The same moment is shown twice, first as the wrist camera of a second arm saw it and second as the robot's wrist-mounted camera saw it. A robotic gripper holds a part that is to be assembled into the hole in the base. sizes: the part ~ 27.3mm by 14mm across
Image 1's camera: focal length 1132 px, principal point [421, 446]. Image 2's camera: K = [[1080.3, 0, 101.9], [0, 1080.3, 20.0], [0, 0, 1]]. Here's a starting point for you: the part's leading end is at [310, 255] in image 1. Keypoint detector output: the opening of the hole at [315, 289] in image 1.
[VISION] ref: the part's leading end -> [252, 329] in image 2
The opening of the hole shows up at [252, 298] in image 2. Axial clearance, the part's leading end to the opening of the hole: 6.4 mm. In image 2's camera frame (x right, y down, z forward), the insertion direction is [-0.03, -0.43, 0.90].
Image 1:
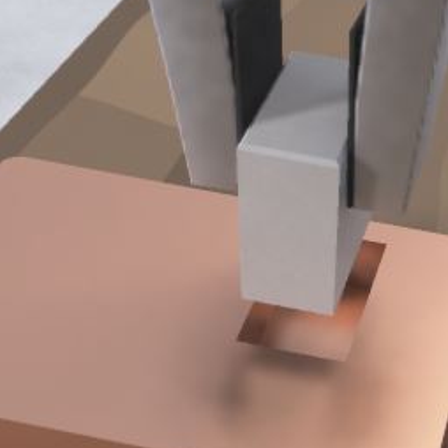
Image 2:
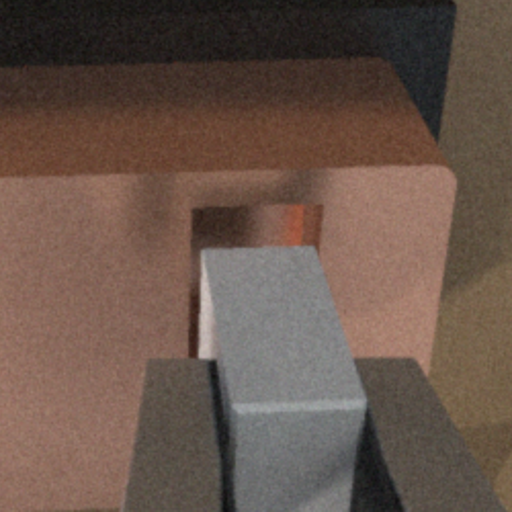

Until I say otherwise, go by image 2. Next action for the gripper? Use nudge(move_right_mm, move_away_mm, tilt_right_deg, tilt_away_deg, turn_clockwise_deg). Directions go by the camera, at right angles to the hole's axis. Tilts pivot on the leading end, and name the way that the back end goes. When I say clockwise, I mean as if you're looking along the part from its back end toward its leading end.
nudge(0.9, 0.5, 0, 0, 0)
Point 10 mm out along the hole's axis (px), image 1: [316, 239]
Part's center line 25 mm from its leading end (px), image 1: [313, 114]
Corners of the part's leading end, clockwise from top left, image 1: [293, 201], [368, 216], [329, 315], [247, 299]
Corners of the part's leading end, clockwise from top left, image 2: [206, 250], [307, 246], [295, 401], [201, 405]
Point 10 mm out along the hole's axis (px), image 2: [264, 350]
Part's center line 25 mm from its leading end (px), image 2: [288, 486]
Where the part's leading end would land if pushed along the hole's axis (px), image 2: [245, 296]
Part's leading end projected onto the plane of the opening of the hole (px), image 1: [310, 287]

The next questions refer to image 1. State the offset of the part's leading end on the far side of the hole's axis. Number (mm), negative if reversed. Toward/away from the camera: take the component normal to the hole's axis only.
0.5
